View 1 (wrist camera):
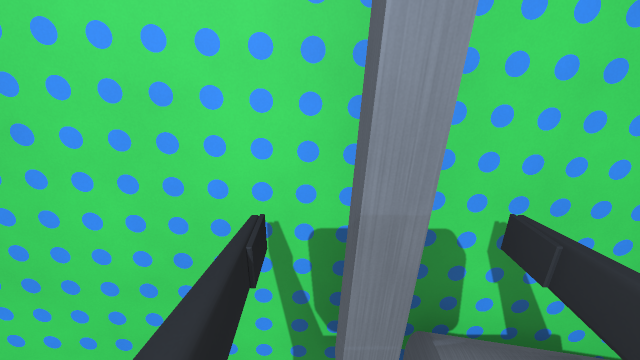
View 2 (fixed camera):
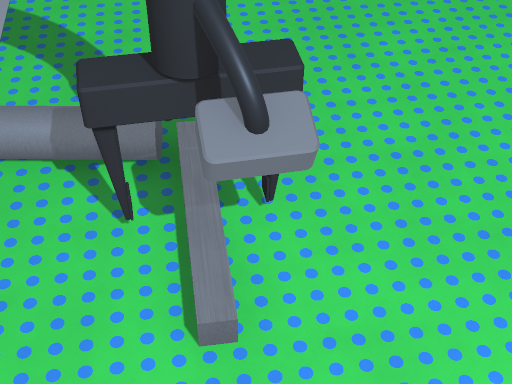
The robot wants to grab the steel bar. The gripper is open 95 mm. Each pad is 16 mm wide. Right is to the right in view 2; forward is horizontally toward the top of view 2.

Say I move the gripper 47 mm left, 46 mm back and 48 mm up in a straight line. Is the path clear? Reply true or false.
true
